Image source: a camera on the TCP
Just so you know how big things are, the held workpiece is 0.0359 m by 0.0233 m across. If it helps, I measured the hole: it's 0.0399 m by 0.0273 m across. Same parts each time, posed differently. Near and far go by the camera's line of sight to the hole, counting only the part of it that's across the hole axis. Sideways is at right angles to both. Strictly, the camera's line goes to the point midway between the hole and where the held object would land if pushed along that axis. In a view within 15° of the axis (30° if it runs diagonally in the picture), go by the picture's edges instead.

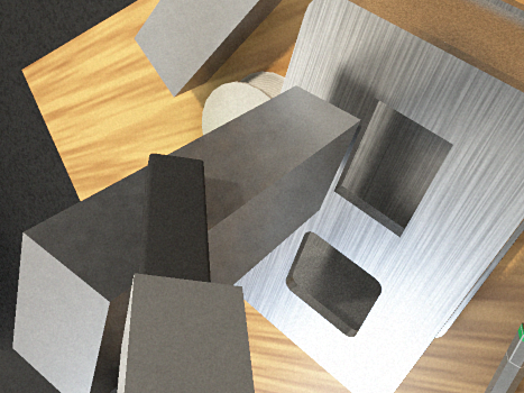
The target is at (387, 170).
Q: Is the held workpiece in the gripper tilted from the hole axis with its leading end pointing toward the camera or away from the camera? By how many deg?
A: away, 9°
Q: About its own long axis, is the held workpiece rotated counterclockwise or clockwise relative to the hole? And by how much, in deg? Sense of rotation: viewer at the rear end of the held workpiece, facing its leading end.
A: counterclockwise, 1°
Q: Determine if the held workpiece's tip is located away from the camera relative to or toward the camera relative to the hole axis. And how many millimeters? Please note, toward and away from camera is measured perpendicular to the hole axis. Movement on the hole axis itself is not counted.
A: away, 11.2 mm
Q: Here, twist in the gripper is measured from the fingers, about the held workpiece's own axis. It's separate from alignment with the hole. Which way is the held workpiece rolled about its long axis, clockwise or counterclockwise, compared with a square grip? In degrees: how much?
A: clockwise, 4°
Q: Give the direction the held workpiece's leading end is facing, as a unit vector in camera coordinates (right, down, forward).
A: [0.61, -0.38, 0.70]

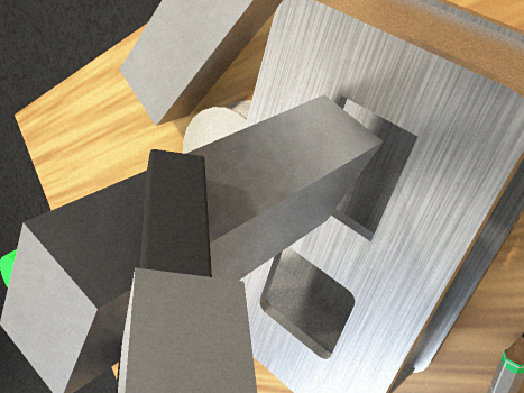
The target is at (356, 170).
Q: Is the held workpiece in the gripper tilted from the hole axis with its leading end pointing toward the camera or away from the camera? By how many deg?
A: away, 2°
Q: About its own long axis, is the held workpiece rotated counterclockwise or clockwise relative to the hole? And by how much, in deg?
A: clockwise, 12°
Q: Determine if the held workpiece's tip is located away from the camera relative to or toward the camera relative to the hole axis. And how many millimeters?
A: away, 5.8 mm
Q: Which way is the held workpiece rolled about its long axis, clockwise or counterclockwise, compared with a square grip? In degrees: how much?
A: clockwise, 12°
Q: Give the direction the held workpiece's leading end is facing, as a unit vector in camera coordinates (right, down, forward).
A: [0.68, -0.33, 0.66]

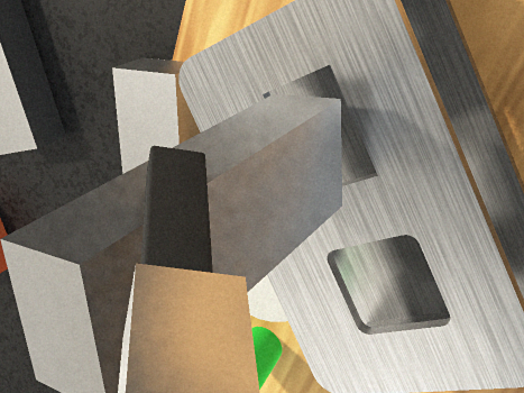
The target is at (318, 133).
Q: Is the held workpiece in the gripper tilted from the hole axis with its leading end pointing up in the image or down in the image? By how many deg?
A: up, 2°
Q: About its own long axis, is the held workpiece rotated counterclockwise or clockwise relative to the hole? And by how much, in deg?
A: clockwise, 24°
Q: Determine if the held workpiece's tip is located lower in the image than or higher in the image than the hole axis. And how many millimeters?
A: lower, 1.3 mm
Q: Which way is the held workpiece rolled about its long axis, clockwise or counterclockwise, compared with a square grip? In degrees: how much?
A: counterclockwise, 20°
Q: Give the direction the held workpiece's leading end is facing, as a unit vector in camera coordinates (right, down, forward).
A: [0.61, -0.38, 0.70]

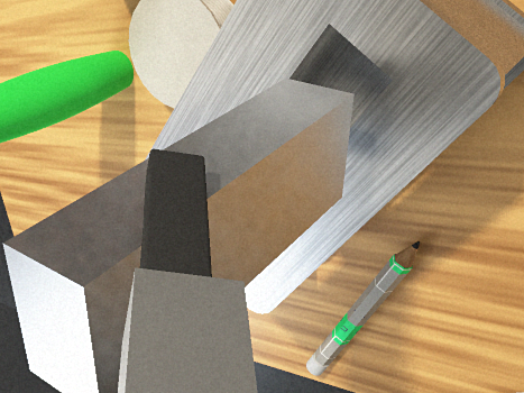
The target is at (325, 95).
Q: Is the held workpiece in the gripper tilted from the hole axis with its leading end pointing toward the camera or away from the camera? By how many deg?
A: toward, 2°
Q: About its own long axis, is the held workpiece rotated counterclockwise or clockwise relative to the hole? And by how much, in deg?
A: counterclockwise, 31°
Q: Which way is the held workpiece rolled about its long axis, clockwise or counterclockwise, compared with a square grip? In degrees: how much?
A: counterclockwise, 12°
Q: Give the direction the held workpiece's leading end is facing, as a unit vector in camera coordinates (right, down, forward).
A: [0.63, -0.42, 0.66]

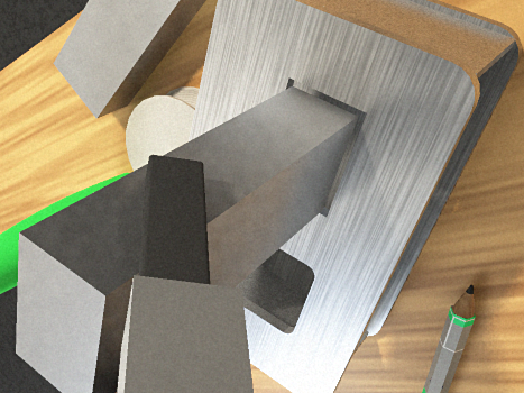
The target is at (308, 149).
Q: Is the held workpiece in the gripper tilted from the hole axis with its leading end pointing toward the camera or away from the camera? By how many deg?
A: 0°
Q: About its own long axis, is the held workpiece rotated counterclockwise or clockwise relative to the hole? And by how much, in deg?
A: 0°
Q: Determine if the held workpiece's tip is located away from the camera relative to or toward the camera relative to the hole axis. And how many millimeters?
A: 0.0 mm
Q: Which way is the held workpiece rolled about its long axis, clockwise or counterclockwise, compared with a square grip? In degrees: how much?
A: 0°
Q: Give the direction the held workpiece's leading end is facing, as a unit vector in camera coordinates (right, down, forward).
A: [0.61, -0.38, 0.70]

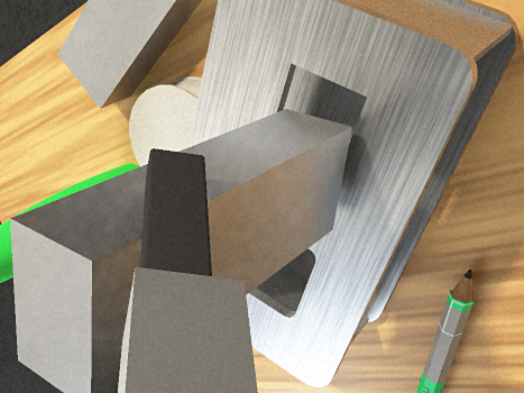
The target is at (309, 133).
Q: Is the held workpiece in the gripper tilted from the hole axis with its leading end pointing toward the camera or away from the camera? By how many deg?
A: away, 3°
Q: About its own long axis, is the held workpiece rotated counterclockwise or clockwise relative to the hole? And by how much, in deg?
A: counterclockwise, 11°
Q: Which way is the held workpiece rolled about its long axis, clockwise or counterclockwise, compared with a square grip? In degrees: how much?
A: counterclockwise, 11°
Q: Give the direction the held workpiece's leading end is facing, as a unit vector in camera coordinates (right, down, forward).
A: [0.62, -0.29, 0.72]

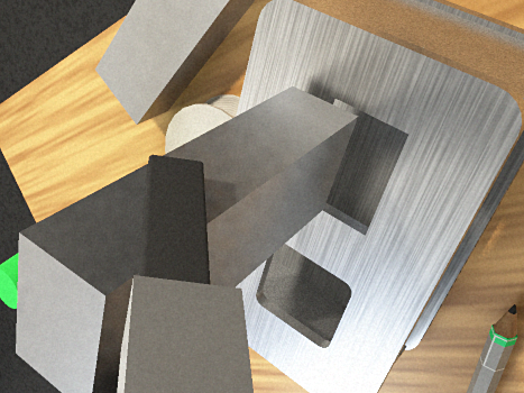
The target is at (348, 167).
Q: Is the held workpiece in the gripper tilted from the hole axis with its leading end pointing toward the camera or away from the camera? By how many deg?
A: away, 3°
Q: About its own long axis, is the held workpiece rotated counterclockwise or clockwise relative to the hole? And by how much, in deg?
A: 0°
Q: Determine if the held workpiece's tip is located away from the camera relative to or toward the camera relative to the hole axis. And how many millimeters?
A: away, 5.0 mm
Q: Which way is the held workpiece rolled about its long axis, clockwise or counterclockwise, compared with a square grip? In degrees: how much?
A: 0°
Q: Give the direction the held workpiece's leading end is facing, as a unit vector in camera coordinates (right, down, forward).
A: [0.61, -0.38, 0.70]

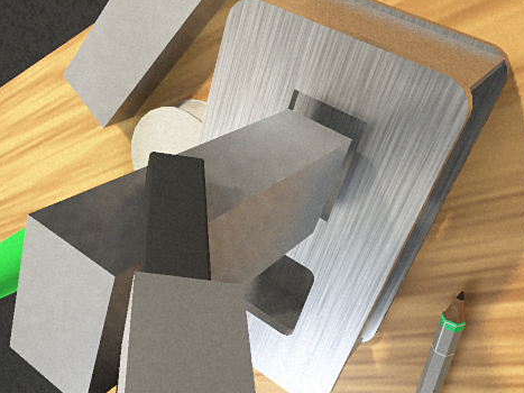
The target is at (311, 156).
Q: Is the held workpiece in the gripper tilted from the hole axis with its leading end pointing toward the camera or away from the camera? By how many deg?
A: away, 3°
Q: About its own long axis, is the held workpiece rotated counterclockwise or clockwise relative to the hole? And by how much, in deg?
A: 0°
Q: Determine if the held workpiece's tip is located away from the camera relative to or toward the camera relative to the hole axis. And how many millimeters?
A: toward, 0.3 mm
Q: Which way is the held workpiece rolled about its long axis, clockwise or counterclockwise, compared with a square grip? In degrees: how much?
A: 0°
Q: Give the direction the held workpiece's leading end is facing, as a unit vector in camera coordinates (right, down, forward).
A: [0.59, -0.29, 0.76]
